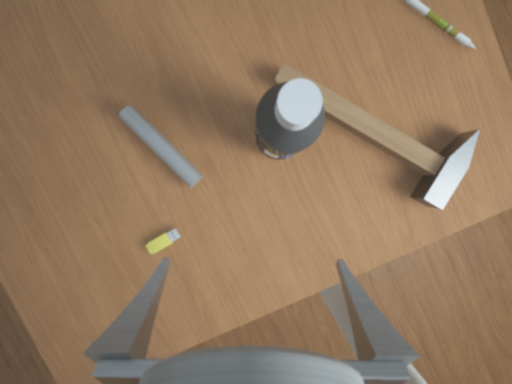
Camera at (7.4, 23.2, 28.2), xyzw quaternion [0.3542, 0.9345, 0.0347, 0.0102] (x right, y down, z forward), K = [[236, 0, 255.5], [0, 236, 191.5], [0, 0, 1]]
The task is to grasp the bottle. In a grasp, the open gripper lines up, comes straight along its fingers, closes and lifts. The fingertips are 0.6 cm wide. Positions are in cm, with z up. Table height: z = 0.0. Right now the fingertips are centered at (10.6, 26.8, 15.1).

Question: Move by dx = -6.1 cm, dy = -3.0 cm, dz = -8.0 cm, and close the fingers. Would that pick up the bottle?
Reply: No

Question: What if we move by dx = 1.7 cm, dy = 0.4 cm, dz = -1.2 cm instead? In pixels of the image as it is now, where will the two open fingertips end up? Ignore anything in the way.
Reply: (161, 274) and (313, 275)

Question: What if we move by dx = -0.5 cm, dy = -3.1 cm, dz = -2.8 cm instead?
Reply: (158, 207) and (298, 209)

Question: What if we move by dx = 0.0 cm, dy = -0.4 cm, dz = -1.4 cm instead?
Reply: (173, 247) and (325, 249)

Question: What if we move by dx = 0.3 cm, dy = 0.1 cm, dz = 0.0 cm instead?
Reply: (167, 265) and (333, 267)
